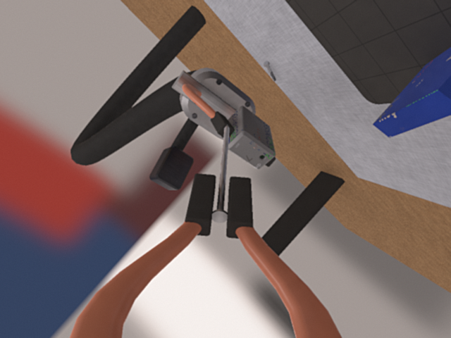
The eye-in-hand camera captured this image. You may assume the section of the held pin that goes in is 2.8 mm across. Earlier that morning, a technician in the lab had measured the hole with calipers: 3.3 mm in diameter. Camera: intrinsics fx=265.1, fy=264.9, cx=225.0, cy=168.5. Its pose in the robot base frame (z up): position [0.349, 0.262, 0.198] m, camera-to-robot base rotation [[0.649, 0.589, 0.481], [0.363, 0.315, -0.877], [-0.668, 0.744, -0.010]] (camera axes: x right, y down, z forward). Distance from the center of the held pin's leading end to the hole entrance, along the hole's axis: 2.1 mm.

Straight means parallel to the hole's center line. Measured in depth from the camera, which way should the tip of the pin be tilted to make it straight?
Toward the camera

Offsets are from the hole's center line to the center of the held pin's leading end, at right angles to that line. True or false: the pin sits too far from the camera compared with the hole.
False

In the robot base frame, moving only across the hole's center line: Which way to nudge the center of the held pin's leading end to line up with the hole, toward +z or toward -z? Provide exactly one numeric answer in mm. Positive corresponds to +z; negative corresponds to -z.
-1.0

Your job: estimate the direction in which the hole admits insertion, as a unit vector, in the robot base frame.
[0.00, -0.87, -0.50]

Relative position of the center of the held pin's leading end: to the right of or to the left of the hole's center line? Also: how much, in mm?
left, 19.4 mm

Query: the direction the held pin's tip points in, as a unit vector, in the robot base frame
[0.05, -0.87, -0.49]

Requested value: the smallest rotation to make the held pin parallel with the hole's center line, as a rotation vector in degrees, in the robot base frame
[1, 1, -3]
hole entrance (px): (262, 157)
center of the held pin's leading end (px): (227, 125)
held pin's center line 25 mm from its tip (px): (225, 150)
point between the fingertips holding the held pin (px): (222, 182)
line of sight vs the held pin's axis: 28°
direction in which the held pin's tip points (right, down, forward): [0.04, -0.61, 0.79]
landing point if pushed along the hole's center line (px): (227, 123)
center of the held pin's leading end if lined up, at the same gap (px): (262, 159)
